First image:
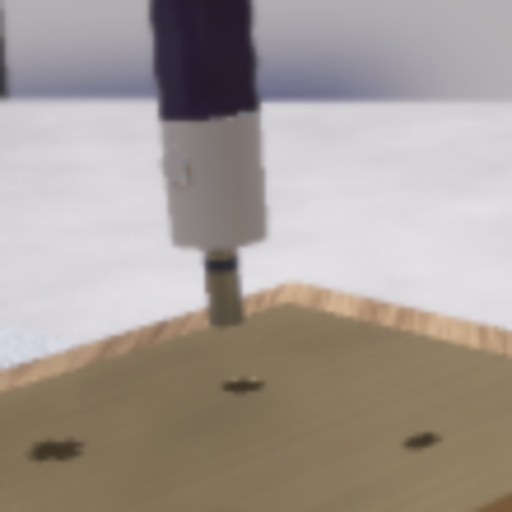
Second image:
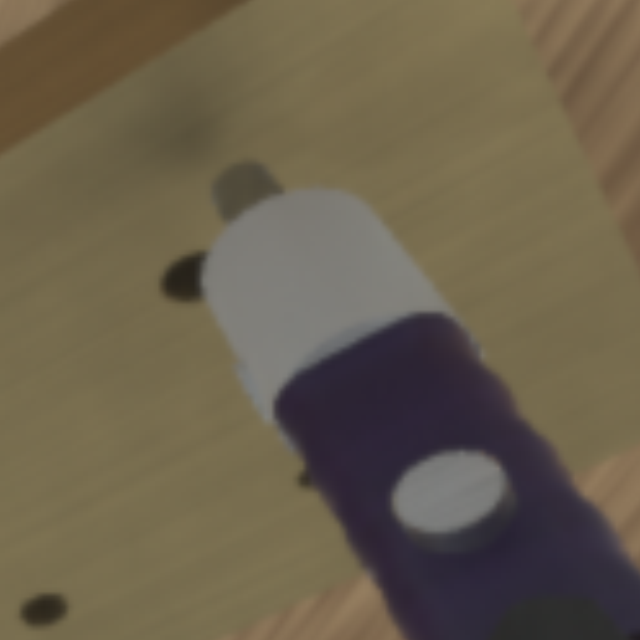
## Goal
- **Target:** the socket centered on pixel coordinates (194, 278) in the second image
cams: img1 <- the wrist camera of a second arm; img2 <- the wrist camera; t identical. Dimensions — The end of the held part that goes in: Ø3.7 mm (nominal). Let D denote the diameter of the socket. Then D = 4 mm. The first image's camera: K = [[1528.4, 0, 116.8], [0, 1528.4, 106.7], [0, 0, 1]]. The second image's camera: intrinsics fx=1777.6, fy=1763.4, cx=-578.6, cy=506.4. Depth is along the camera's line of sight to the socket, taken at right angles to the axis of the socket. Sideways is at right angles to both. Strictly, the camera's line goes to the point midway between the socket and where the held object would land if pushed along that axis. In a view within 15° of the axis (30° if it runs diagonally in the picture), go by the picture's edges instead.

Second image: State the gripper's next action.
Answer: Shift the held part 5 mm left and 8 mm away from the camera. Then guide it straight in.
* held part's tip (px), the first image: (226, 322)
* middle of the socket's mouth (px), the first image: (242, 384)
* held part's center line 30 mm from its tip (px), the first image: (203, 33)
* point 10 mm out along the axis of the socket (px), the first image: (236, 285)
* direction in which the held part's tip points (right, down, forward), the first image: [0.09, 0.99, 0.12]
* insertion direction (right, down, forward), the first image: [0.07, 0.99, 0.15]
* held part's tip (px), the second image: (240, 186)
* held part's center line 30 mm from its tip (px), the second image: (443, 491)
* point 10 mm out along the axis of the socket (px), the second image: (245, 368)
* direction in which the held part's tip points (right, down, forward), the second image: [0.02, -0.65, 0.76]
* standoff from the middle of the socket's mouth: 4 mm
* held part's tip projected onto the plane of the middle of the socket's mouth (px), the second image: (221, 157)
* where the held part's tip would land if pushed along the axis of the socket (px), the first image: (228, 355)

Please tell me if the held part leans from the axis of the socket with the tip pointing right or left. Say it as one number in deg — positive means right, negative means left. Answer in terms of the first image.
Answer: 1
